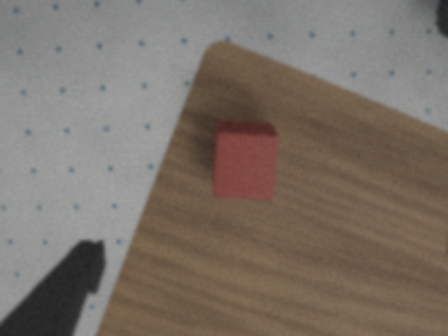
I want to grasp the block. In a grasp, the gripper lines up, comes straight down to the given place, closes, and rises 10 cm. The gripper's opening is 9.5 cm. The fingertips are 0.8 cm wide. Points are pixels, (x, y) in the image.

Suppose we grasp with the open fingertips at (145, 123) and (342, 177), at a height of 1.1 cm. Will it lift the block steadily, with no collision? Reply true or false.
true
